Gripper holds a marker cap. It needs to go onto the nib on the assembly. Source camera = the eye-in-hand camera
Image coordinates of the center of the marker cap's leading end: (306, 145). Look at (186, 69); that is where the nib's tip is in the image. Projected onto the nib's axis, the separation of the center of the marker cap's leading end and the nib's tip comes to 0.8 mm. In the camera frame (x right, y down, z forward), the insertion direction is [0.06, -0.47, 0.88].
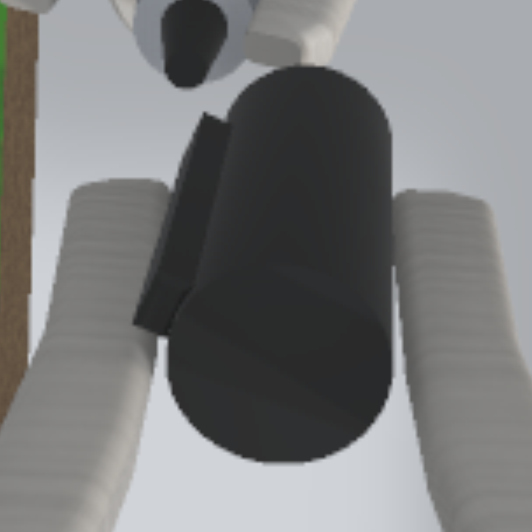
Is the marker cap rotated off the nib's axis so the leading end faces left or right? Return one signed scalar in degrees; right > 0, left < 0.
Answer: 2
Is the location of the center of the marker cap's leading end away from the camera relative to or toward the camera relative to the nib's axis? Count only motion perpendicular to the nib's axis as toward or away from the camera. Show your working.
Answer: Leading end at (306, 145), nib at (186, 69)
Gap along the axis ≈ 0.8 mm
Pushed straight on, it lands at (306, 141)
Its miss has a component of 57.7 px away from the camera
Scale that way ≈ 10.87 px/mm
Offset = 57.7 / 10.87 = 5.3 mm
Answer: Away
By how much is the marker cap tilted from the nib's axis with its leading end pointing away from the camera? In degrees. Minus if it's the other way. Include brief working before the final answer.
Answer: If it were straight, the marker cap would be seen about 27° from end-on
It's seen about 22° from end-on
Its back end leans 27 - 22 = 5° toward the camera, so its leading end points away from the camera
Answer: 5
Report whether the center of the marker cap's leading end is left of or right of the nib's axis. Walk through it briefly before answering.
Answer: Leading end at (306, 145), nib at (186, 69)
Gap along the axis ≈ 0.8 mm
Pushed straight on, it lands at (306, 141)
Its miss has a component of 127.6 px right
Scale that way ≈ 12.04 px/mm
Offset = 127.6 / 12.04 = 10.6 mm
Answer: Right
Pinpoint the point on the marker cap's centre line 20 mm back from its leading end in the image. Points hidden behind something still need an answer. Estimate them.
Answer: (293, 246)
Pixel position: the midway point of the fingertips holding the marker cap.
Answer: (280, 204)
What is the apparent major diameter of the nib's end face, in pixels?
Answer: 43 px
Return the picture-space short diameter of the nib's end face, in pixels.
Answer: 39 px
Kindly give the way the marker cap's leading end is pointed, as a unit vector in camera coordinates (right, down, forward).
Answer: [0.09, -0.39, 0.92]
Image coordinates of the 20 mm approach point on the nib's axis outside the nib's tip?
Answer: (164, 184)
